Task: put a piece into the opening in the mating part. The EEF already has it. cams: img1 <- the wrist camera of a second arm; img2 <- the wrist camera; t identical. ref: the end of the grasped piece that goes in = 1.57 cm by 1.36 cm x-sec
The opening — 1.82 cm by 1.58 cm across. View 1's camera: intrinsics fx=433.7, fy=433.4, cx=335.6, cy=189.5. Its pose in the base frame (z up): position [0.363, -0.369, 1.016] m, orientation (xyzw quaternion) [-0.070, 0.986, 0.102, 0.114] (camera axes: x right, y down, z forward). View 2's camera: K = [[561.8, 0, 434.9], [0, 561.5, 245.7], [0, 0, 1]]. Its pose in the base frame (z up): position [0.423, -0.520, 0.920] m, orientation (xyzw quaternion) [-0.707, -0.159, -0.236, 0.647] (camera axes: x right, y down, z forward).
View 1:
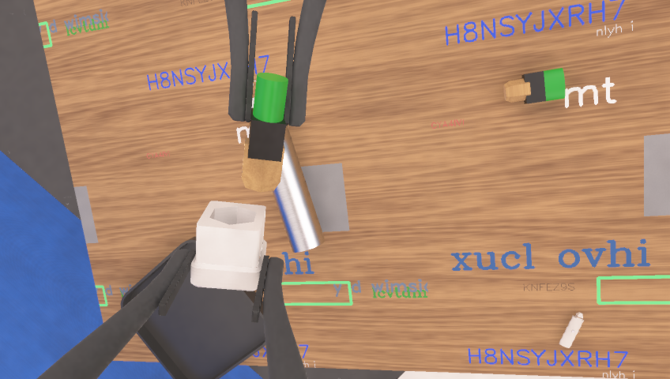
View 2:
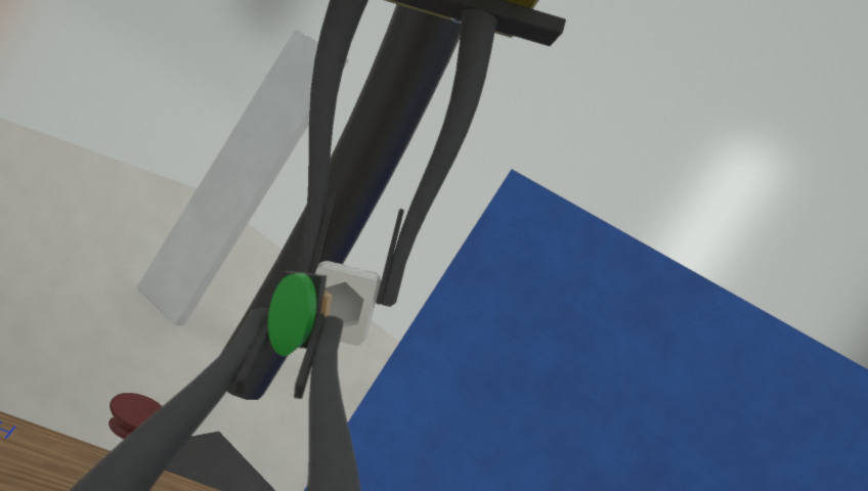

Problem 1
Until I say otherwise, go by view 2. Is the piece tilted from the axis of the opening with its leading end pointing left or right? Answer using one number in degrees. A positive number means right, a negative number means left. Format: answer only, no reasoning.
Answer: 2
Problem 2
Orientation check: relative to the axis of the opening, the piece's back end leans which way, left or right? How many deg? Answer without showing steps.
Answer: left, 2°
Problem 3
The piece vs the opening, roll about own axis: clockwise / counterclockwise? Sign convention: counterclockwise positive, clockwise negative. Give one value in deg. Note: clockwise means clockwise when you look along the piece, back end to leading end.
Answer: 7
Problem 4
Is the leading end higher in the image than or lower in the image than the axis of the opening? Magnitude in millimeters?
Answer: higher, 2.4 mm
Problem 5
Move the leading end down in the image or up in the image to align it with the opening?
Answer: down
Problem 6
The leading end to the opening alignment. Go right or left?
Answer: right
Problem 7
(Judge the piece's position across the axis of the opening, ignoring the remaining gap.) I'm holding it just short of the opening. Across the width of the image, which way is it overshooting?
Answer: To the left.
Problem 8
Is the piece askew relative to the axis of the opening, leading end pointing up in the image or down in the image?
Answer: down
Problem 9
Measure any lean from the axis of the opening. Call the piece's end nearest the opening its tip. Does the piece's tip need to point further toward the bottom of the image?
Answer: No
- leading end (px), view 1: (259, 186)
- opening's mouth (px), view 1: (233, 214)
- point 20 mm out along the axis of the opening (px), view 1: (236, 163)
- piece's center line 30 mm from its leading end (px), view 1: (269, 104)
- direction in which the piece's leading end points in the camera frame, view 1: [-0.17, 0.93, 0.34]
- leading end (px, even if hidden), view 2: (311, 303)
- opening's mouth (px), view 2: (339, 306)
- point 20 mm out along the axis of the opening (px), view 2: (334, 313)
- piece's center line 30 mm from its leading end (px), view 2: (295, 311)
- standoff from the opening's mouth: 12.4 mm
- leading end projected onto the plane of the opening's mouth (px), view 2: (315, 300)
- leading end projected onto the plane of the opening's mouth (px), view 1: (257, 217)
